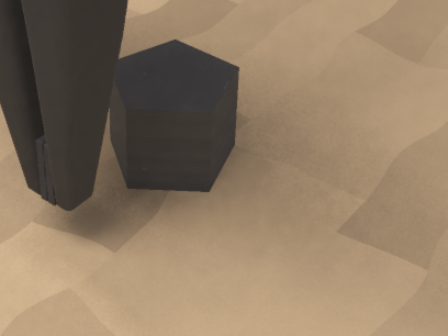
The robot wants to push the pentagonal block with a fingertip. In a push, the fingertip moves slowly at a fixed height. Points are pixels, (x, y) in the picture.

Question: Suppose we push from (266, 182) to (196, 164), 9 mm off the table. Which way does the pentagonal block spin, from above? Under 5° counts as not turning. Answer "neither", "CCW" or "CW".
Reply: CW

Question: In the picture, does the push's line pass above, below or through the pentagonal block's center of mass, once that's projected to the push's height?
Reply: Below it

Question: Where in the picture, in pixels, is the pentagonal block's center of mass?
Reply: (171, 117)

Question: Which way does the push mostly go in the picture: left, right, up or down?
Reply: left
